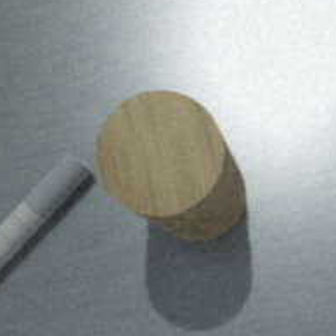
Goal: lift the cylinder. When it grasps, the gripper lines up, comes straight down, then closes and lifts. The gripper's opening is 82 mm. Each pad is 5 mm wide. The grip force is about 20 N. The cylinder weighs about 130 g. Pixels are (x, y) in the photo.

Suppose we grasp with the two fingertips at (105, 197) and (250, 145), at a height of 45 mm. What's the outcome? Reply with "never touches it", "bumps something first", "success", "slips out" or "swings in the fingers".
success
